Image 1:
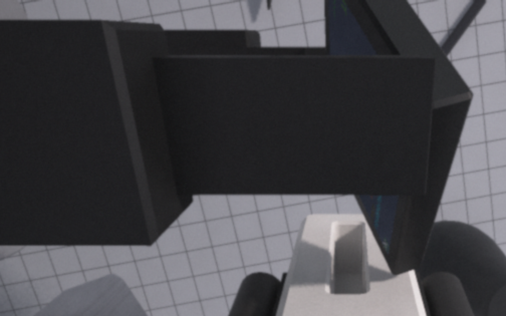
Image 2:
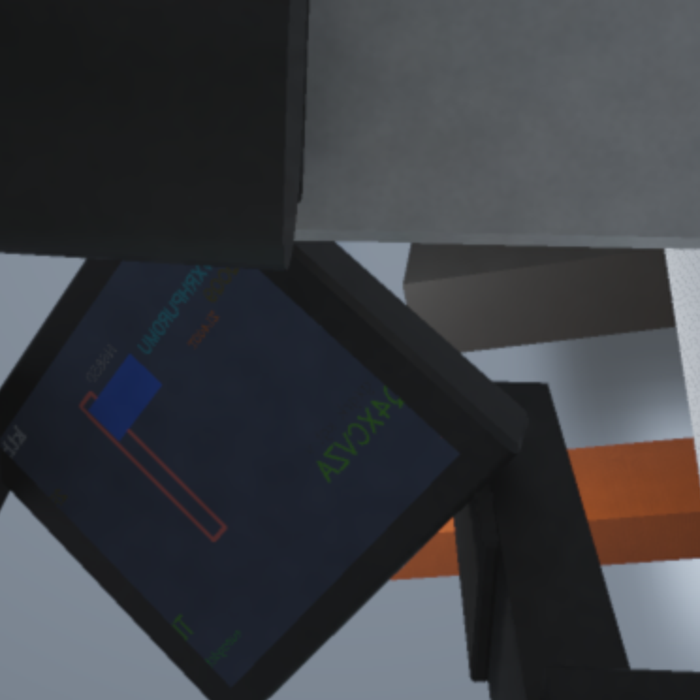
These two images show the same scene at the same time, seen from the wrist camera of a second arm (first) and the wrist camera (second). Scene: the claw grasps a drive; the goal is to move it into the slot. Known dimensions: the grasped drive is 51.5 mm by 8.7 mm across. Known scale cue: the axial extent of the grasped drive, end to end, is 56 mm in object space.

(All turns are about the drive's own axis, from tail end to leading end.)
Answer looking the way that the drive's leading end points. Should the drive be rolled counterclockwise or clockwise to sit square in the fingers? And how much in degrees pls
22° clockwise
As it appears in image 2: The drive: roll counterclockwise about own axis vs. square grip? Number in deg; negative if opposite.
-22
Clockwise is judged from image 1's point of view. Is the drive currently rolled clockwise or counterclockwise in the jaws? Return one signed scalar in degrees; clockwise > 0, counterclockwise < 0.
-22
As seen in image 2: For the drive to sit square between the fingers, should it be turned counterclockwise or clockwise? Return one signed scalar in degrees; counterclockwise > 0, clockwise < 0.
22
